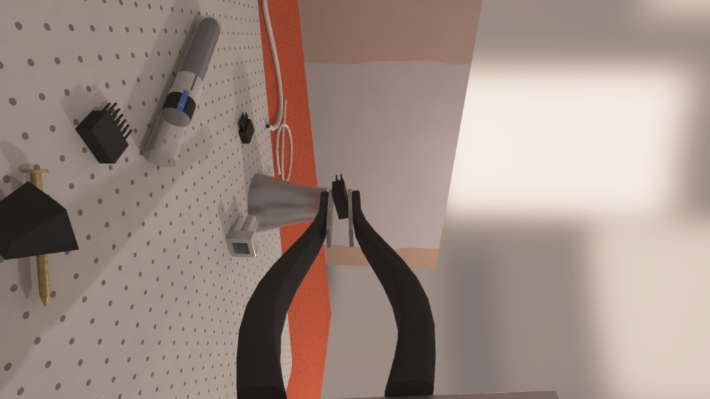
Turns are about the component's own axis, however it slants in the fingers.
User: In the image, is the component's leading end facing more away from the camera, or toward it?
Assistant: away
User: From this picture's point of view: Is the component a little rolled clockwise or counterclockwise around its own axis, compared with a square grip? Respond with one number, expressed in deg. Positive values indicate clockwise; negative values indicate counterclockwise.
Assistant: -10.0
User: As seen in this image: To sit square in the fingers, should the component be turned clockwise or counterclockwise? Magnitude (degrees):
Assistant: clockwise, 10.0 degrees
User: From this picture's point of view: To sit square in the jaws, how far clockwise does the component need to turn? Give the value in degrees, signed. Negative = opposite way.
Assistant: 10.0
